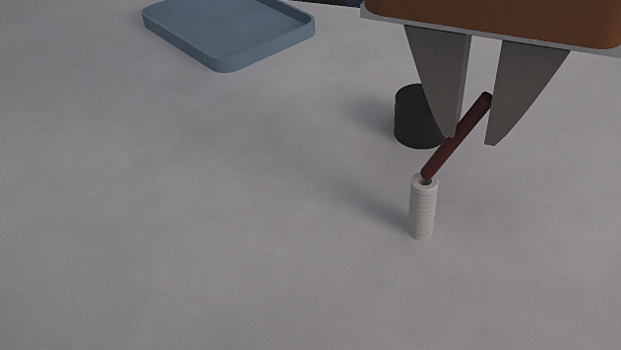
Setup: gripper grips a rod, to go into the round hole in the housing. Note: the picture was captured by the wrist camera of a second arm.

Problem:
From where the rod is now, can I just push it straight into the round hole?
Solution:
No. Swing the rod's tail end 24.7° left and 4.6° to the far side, pivoting on its leading end. Then push it straight in.

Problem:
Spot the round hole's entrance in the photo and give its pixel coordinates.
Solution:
(424,180)

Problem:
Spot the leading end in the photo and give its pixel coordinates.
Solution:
(424,176)

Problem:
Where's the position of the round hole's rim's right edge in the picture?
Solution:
(432,181)

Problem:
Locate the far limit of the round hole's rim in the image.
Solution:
(425,175)

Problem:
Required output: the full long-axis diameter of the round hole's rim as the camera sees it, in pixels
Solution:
15

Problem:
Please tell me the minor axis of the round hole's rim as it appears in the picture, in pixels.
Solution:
10

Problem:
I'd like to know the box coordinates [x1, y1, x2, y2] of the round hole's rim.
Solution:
[417, 175, 432, 185]

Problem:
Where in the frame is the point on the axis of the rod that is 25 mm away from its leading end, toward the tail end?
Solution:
(450,144)

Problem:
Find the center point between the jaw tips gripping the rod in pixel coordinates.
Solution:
(471,130)

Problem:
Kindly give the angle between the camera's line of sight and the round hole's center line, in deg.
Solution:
47.6

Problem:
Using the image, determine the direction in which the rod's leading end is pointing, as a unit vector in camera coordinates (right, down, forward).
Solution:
[-0.41, 0.62, 0.67]

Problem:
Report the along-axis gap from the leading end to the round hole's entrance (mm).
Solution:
2.6

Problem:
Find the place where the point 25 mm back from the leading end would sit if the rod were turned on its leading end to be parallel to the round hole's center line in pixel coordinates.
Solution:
(427,135)

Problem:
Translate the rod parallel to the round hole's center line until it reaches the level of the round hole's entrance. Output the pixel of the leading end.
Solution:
(423,180)

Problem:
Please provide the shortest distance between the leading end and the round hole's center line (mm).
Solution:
0.6
